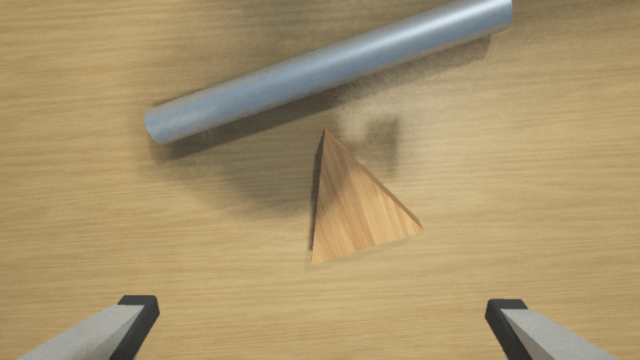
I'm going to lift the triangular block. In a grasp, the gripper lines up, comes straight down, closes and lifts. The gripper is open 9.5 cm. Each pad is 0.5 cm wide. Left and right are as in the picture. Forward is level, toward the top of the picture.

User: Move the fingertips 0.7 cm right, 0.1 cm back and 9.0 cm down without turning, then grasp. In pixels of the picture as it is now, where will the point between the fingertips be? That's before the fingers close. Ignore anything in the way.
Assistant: (336, 187)

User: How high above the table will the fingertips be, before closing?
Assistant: 2.1 cm

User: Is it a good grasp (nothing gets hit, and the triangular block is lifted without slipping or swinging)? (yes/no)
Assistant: no
